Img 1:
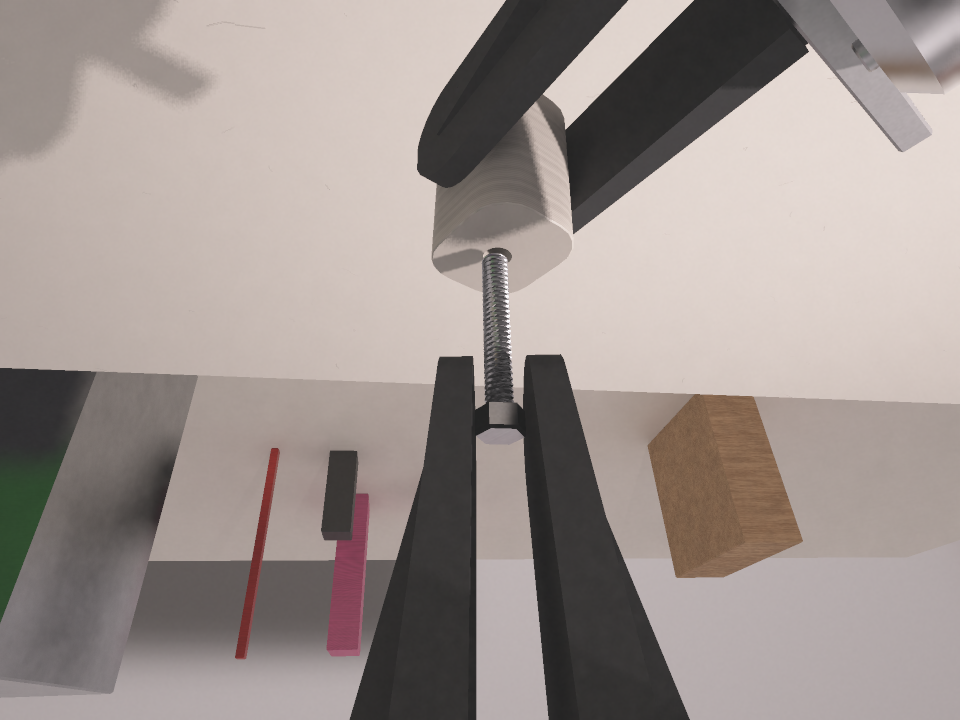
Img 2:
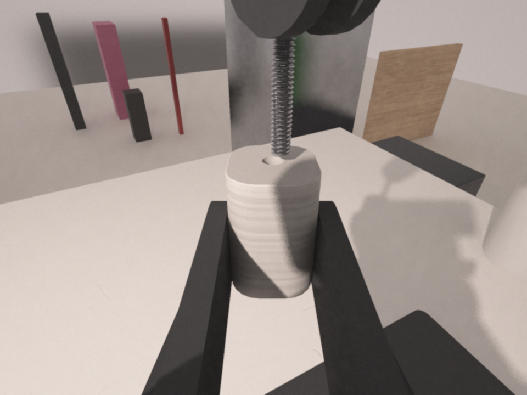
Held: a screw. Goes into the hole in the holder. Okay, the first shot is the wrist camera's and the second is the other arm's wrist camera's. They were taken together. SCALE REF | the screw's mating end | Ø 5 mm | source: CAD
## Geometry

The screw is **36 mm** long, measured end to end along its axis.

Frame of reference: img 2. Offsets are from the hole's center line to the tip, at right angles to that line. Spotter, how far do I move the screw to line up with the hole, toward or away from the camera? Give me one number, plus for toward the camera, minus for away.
-1.3 mm
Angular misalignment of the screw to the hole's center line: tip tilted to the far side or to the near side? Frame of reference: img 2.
Far side
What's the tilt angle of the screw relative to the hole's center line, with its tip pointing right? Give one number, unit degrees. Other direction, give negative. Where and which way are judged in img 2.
0
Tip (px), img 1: [494, 260]
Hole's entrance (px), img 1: [497, 256]
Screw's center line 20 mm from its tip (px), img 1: [497, 350]
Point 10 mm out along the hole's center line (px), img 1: [497, 299]
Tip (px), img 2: [280, 153]
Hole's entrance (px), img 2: [273, 160]
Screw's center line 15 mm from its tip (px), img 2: [282, 89]
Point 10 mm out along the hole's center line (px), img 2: [273, 121]
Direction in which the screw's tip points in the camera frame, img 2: [0.00, 0.86, 0.52]
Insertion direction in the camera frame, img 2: [0.00, 0.88, 0.48]
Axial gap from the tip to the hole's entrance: 2.5 mm
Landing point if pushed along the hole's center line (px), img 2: [280, 162]
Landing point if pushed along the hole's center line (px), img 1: [494, 249]
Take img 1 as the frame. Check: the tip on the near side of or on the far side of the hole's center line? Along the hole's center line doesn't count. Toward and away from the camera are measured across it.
Near side
